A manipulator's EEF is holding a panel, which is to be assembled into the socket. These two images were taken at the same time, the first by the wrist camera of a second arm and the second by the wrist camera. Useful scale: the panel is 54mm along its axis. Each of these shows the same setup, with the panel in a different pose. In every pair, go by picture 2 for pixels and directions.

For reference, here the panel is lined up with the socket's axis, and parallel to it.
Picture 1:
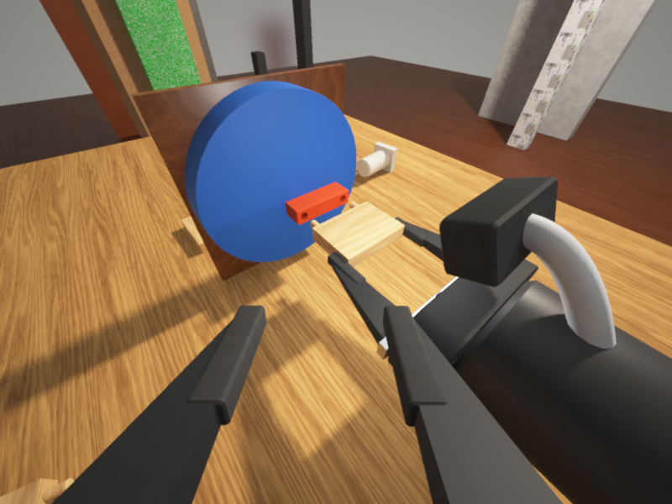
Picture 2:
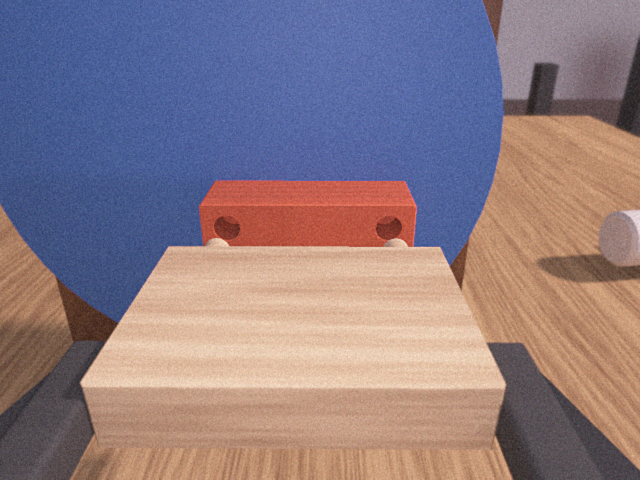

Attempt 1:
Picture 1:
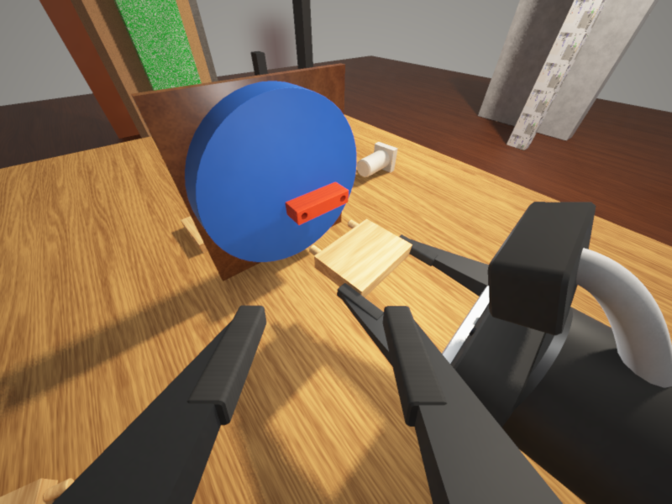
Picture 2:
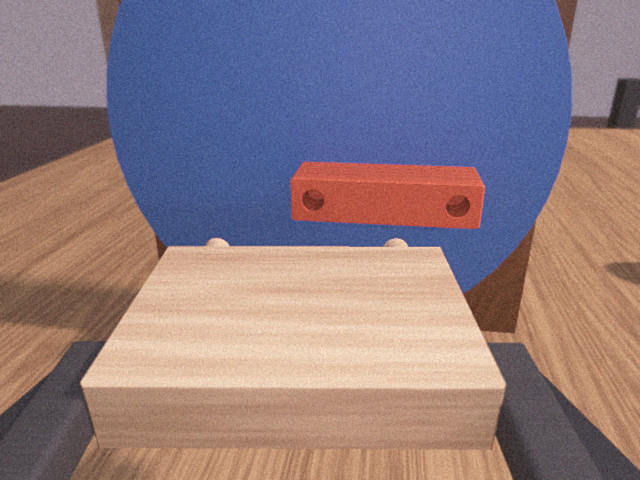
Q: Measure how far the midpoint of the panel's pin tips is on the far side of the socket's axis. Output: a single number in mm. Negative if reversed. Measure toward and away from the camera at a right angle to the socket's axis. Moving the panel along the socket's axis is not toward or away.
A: 4
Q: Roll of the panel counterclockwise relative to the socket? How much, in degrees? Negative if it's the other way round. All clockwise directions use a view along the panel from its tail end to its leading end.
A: -0.3
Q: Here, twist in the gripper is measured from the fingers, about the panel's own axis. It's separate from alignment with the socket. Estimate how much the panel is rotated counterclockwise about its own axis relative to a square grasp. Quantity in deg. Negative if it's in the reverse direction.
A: 0.0
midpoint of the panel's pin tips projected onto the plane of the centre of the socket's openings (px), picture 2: (324,203)
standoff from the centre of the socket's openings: 33 mm

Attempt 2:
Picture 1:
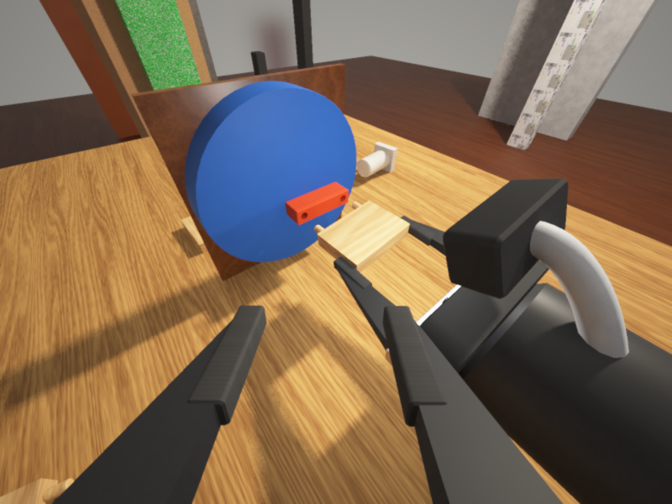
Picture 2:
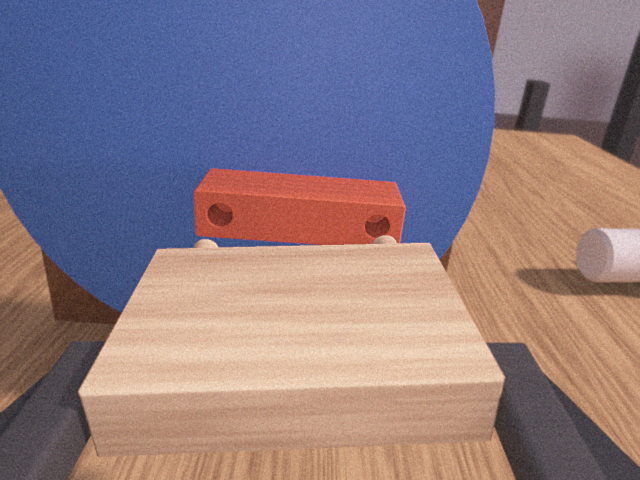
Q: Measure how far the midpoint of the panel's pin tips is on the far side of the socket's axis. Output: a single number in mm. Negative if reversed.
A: 0
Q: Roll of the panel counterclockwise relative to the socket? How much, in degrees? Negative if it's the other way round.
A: 4.5
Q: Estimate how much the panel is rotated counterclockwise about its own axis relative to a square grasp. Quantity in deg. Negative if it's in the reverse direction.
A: 0.0
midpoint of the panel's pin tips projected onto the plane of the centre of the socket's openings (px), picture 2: (298,221)
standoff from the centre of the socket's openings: 16 mm

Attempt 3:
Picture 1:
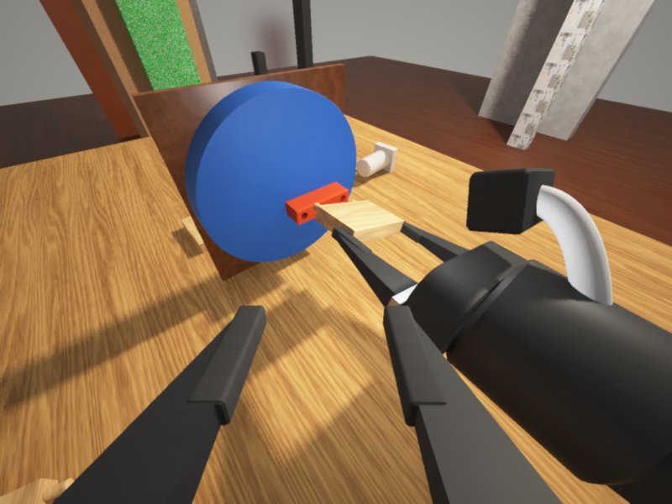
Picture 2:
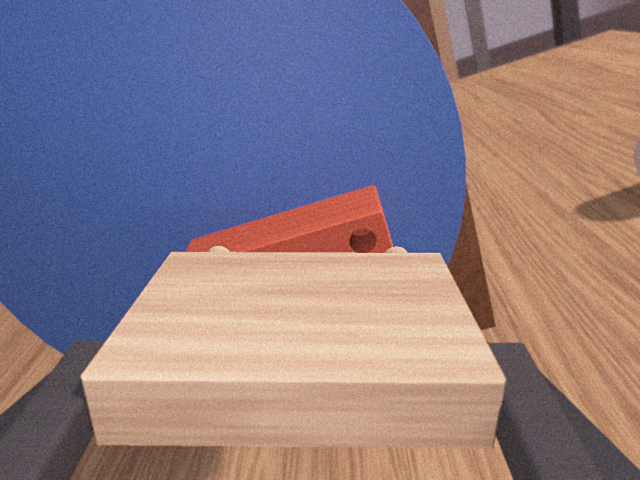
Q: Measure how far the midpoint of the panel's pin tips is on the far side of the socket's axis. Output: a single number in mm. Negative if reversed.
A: -6
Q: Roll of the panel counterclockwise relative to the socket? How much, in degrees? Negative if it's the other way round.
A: -17.9
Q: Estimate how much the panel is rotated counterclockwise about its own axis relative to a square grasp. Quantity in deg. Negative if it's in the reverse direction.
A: 0.0
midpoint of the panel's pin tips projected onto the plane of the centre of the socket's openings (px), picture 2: (308,248)
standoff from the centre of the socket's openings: 5 mm

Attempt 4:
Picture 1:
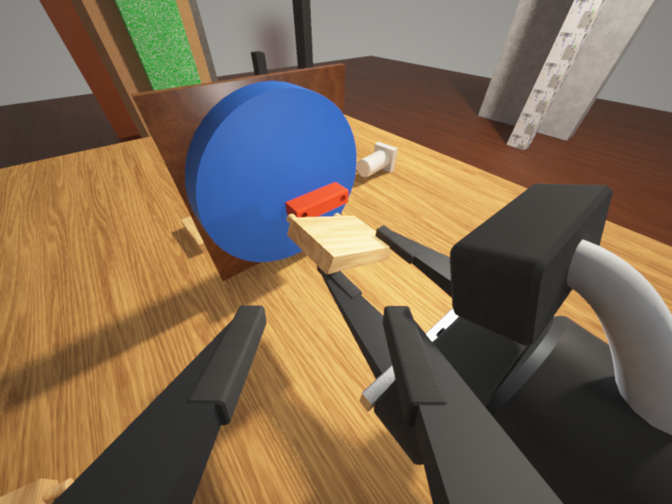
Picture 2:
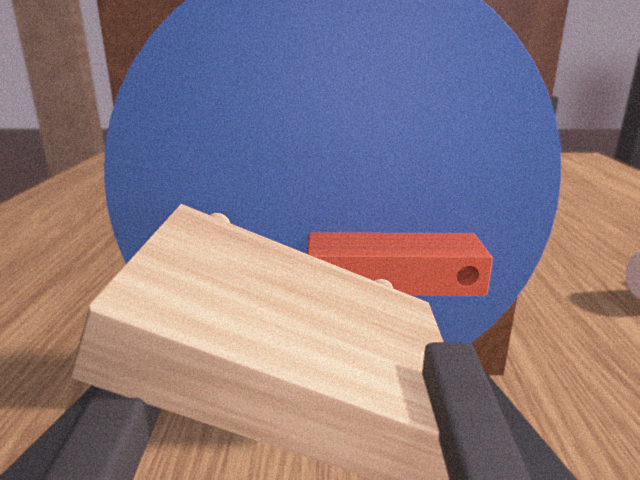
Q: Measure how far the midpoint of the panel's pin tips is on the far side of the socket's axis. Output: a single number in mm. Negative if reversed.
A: -22
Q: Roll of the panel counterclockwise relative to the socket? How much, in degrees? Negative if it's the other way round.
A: -23.4
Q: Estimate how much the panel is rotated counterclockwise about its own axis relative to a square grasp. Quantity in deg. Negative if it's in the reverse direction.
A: -23.4
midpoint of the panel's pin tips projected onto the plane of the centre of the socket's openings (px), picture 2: (305,220)
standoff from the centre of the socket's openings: 27 mm

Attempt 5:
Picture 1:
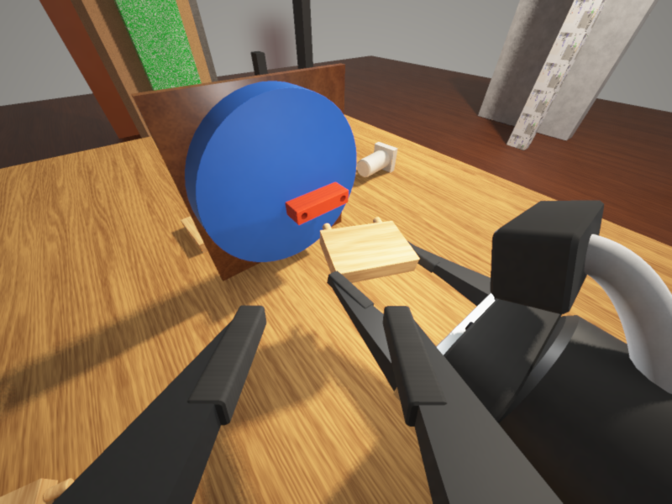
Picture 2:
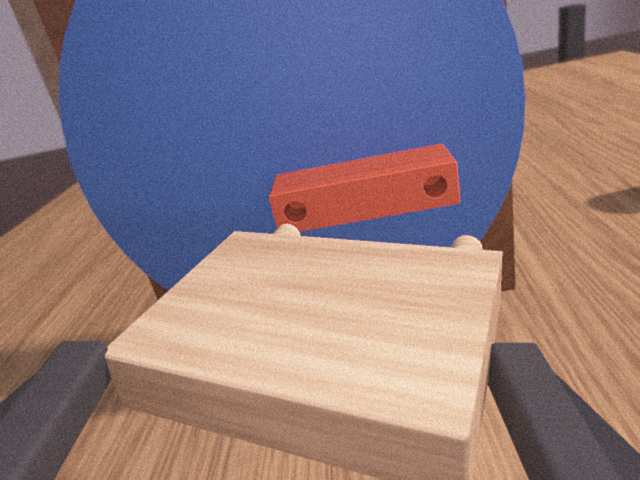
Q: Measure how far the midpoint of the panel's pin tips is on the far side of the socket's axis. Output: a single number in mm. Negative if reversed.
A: -4
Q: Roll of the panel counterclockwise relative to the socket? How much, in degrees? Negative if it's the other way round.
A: -3.9
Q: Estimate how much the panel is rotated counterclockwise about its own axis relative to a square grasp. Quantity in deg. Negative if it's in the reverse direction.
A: 8.6
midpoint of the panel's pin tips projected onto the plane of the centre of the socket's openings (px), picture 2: (363,186)
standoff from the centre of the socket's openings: 36 mm
